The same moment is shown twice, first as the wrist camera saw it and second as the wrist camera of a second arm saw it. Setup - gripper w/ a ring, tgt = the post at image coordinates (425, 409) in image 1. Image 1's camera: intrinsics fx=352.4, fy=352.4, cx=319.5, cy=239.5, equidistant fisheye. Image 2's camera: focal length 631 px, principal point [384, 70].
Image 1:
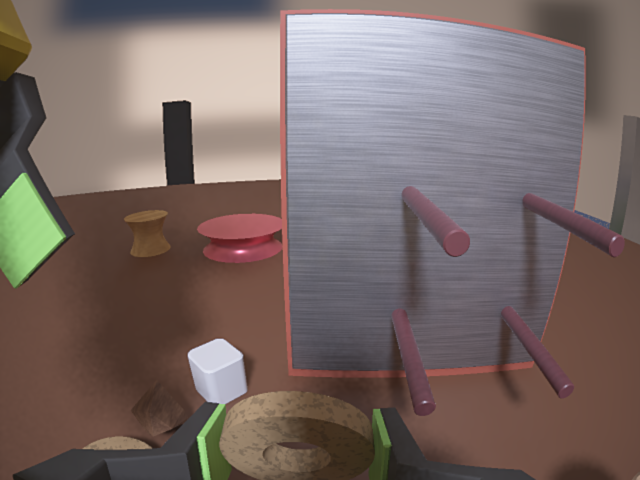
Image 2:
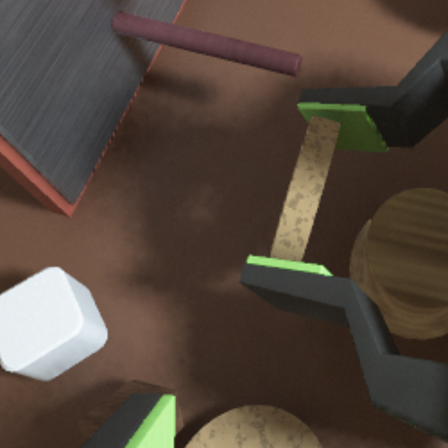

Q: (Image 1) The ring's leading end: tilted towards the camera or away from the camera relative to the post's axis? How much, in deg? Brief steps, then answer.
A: Leading end at [298, 434]
10 mm back along its center line: [295, 466]
If it were straight, that would be at [294, 463]
The difference has a component of 3.2 px away from the camera
At about 2.24 px/mm, that's 3.2 / 2.24 = 1.4 mm
Its back end leans asin(1.4 / 10) = 8° that way, so its leading end points towards the camera
Answer: 8° towards

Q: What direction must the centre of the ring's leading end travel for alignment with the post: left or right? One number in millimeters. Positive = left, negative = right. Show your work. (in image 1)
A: Leading end at [298, 434], post at [425, 409]
Gap along the axis ≈ 9.4 mm
Pushed straight on, it lands at [301, 410]
Its miss has a component of 124.9 px left
Scale that way ≈ 3.46 px/mm
Offset = 124.9 / 3.46 = 36.1 mm
Answer: -36.1
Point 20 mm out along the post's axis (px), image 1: [438, 462]
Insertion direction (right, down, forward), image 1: [0.05, -0.32, 0.95]
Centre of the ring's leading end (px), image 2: [290, 189]
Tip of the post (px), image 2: [299, 66]
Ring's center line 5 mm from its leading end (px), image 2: [309, 195]
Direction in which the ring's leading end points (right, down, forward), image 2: [-0.96, -0.28, -0.06]
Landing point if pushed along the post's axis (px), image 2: [255, 180]

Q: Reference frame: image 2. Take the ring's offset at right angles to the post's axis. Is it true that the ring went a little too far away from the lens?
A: No

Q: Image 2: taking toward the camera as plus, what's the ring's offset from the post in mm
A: +15.3 mm
